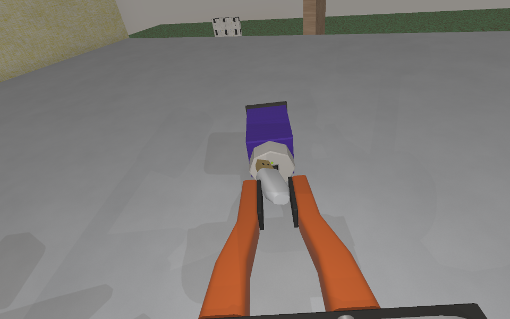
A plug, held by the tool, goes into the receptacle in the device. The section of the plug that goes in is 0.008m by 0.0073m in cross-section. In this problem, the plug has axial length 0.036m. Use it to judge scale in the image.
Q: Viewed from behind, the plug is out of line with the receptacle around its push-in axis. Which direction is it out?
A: Clockwise
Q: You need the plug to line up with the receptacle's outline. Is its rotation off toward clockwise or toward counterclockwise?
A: It's off toward clockwise.
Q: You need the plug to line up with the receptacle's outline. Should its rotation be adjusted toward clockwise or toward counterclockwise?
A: It should be adjusted toward counterclockwise.
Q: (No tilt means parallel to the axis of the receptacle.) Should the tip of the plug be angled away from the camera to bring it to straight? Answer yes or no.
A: no
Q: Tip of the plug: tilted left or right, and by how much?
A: Left by 16°
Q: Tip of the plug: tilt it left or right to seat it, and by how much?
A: Right by 16°
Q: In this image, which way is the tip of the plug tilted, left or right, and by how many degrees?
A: Left, 16 degrees
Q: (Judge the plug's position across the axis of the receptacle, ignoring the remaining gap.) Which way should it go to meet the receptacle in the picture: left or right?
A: Right
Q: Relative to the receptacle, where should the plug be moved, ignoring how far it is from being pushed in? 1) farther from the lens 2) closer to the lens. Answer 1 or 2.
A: 1
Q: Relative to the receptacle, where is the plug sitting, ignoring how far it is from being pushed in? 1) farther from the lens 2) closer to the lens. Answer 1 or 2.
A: 2
